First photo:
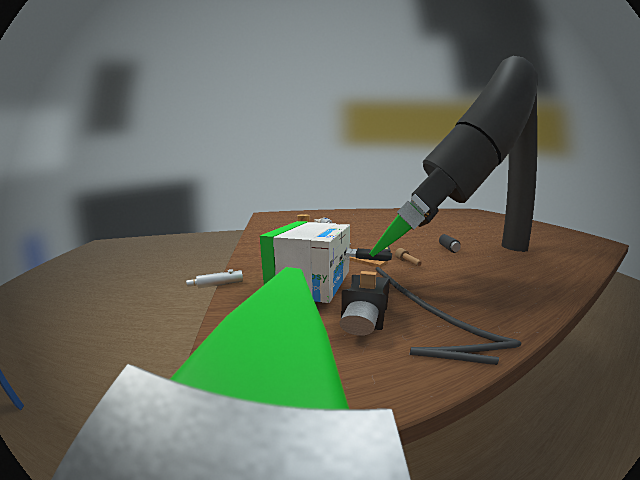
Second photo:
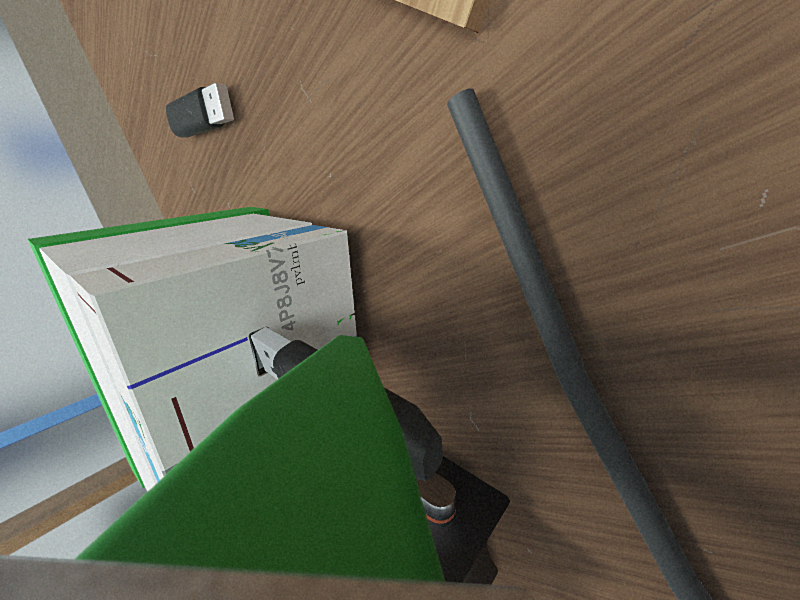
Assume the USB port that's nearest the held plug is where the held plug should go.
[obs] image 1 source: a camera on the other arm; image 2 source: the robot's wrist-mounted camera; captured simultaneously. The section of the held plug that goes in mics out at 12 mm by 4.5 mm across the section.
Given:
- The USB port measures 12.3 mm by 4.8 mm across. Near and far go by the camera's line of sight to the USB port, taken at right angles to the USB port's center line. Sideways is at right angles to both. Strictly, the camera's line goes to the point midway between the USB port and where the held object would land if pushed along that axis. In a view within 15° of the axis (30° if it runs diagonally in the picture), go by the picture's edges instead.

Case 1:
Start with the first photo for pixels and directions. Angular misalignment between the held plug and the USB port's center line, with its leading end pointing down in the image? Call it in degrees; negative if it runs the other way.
-1.1
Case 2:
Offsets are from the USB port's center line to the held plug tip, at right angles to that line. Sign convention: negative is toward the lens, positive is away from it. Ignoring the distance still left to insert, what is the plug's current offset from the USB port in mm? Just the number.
1
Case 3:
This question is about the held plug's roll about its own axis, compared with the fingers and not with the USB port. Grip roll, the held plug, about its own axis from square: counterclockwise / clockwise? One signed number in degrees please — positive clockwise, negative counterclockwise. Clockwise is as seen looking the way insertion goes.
-21.3
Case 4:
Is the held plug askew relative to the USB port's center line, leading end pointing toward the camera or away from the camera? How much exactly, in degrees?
2.8° away
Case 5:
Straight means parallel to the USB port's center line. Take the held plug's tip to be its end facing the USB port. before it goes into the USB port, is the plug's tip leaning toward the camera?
no
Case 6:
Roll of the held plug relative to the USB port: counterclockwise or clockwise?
Counterclockwise
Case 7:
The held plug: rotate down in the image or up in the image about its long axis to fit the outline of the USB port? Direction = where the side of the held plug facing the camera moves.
Up
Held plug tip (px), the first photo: (346, 252)
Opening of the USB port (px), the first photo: (345, 252)
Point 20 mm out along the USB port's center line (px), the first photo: (362, 253)
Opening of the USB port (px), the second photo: (263, 351)
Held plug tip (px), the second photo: (265, 349)
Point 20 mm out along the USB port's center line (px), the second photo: (309, 379)
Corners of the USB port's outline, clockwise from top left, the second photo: (249, 334), (267, 327), (275, 367), (259, 375)
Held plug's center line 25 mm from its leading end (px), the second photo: (328, 390)
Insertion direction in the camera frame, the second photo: [-0.76, -0.23, 0.61]
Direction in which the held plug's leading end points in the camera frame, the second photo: [-0.77, -0.27, 0.58]
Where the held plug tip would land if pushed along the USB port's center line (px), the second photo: (262, 347)
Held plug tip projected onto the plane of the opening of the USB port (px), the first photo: (345, 252)
